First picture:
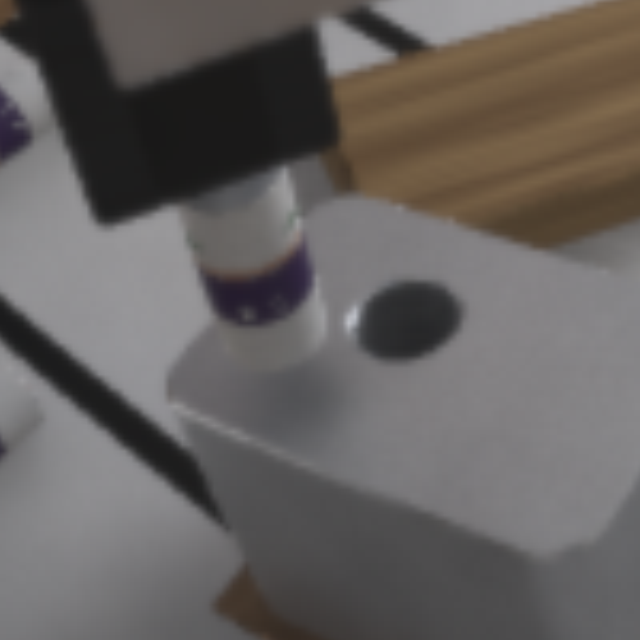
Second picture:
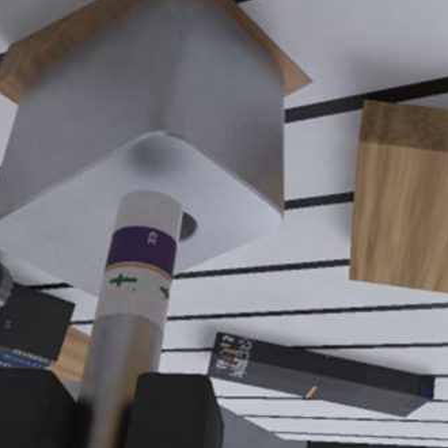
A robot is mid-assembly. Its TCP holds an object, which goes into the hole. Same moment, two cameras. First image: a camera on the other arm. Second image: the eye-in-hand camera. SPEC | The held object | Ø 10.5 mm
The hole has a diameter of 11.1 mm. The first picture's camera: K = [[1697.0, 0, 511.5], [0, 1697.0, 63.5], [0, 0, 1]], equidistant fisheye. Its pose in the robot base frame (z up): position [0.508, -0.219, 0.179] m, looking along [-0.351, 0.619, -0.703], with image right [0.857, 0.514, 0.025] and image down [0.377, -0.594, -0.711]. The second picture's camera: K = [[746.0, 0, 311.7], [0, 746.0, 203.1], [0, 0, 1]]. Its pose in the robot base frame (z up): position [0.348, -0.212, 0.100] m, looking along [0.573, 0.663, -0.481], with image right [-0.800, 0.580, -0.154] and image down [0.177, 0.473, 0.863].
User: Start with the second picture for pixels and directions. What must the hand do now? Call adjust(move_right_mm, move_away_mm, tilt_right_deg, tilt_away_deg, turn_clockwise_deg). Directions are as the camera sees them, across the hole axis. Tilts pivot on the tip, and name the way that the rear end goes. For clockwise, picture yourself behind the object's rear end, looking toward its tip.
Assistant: adjust(2.9, 12.5, 2, -3, 0)
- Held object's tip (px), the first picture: [275, 333]
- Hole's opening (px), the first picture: [405, 318]
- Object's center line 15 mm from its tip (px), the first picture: [242, 226]
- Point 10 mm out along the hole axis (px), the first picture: [384, 248]
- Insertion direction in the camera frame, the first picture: [0.16, 0.78, 0.61]
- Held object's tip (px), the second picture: [151, 206]
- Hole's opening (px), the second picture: [166, 226]
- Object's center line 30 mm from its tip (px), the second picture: [119, 380]
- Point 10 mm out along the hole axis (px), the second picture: [160, 272]
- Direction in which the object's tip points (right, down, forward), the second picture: [0.03, -0.83, 0.56]
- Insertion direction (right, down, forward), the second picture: [-0.02, -0.80, 0.59]
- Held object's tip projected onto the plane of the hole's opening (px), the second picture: [154, 183]
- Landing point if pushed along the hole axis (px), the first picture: [287, 366]
